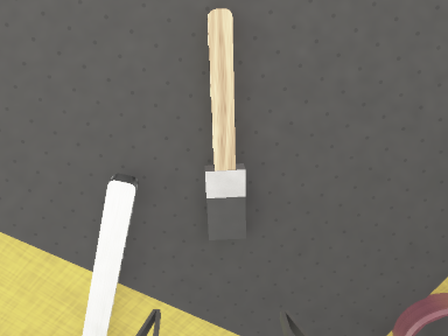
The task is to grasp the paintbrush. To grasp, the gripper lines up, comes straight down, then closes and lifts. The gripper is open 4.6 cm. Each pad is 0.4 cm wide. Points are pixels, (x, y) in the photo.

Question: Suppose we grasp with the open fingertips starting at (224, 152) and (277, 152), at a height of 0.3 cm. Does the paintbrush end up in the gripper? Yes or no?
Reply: No
